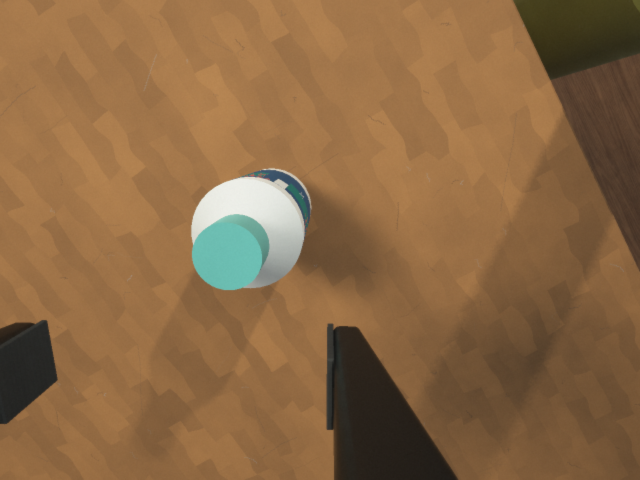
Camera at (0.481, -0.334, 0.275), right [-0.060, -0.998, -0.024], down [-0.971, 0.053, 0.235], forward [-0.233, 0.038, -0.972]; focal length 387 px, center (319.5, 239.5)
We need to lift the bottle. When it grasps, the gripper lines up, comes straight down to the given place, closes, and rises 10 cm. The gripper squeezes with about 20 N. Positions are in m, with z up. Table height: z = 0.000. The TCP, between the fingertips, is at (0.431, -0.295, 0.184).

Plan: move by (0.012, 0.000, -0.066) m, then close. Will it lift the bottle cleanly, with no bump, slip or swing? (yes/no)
yes

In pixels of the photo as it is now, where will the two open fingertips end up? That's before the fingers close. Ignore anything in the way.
(155, 245) and (326, 246)

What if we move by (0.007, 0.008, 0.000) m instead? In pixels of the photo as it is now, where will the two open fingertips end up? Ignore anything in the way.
(16, 328) and (293, 331)

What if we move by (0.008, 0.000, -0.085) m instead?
(174, 242) and (327, 243)

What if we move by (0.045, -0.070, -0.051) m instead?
(314, 154) and (519, 154)
